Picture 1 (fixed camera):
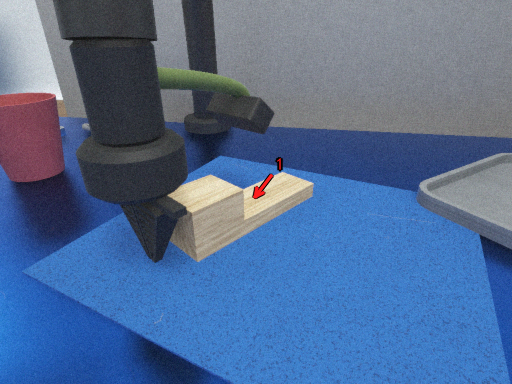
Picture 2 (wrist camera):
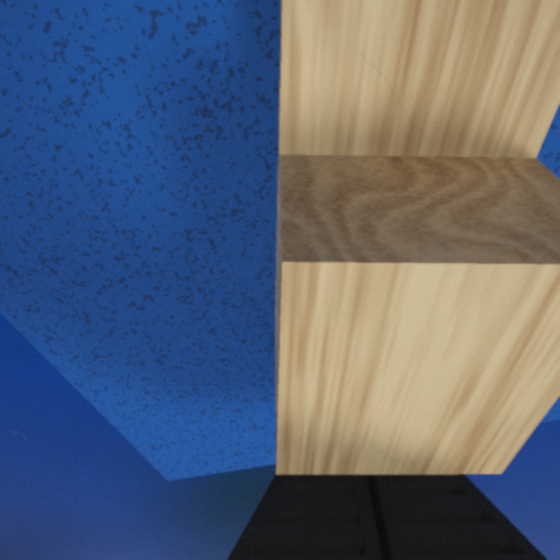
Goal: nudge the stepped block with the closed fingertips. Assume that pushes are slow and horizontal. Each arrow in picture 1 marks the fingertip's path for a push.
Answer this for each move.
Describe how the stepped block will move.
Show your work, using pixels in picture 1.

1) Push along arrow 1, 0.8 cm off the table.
Center of mass: (232, 208)
Path: (271, 175) to (255, 196)
Looking along the push, its line passes 0.7 cm left of the center of mass.
Pushing on the left turns it clockwise.
Answer: It slides, and turns clockwise by about 15° (seen from above).
